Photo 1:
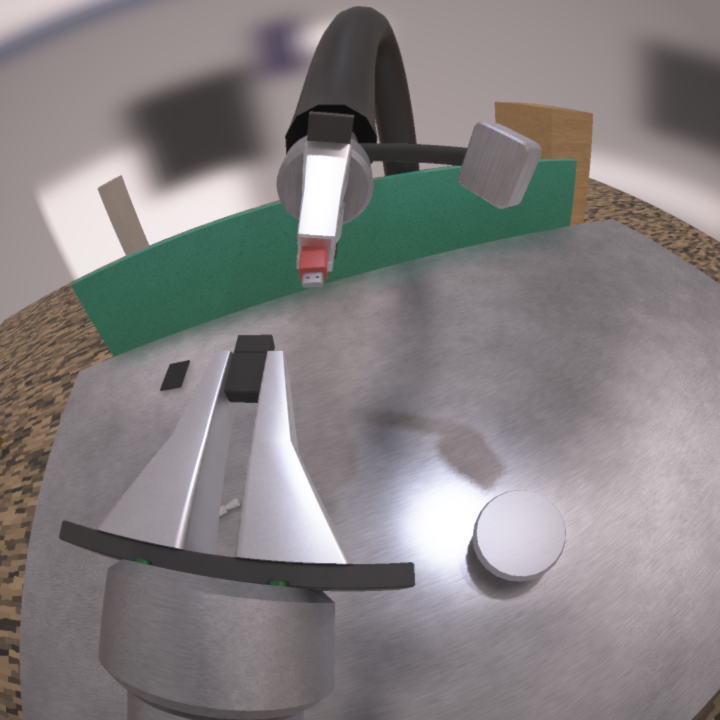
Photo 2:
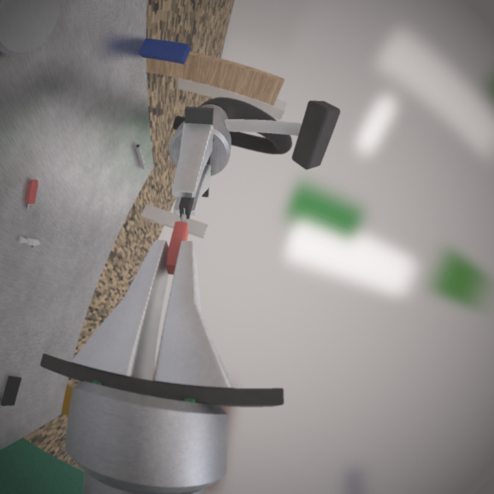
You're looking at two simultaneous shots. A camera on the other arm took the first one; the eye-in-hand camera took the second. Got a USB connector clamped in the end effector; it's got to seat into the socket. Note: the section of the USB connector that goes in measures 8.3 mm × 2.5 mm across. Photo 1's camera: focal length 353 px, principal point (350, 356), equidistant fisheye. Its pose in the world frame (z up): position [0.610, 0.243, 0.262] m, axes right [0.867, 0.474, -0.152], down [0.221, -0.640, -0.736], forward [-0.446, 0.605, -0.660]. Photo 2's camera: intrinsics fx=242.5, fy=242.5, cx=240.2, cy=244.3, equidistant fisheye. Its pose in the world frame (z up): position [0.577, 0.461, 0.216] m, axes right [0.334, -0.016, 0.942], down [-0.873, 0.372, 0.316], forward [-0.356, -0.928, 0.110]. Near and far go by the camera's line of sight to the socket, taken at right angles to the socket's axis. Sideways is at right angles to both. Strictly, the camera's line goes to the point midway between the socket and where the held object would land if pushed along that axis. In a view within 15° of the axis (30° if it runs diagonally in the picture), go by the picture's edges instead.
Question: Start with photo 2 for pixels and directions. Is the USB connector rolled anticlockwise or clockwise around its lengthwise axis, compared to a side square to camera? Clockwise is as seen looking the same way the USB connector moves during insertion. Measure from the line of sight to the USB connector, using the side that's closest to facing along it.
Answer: Anticlockwise
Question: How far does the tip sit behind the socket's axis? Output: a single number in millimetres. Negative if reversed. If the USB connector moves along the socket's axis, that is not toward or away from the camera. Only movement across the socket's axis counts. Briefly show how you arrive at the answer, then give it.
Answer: Photo 2: tip at (184, 218), socket at (184, 212)
Photo 1: tip at (312, 285), socket at (256, 340)
Let g be the gap along the axis, d the offset away from photo 2's camera, and s the offset to the right in photo 2
s ≈ 0.9 mm
In photo 2 it looks 3.2 mm out along the axis: 0.71 g + 0.71 d = 3.2
In photo 1 it looks 25.4 mm out along the axis: 0.76 g - 0.34 d + 0.55 s = 25.4
Solving: g = 24.0 mm, d = -19.5 mm
Answer: -19.5
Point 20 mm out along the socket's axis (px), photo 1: (265, 302)
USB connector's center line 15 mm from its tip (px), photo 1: (313, 262)
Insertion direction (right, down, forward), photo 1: [0.00, 0.78, -0.63]
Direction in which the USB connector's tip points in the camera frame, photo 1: [0.04, 0.77, -0.63]
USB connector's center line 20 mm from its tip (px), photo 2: (177, 247)
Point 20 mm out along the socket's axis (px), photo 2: (178, 234)
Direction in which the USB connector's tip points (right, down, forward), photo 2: [0.03, -0.80, 0.60]
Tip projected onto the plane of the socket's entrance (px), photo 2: (191, 191)
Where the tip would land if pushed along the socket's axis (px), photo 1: (307, 330)
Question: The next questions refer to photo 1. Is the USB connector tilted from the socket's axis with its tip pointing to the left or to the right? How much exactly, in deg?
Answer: 2 deg right
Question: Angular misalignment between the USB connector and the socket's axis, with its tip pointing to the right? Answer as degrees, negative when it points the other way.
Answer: 2
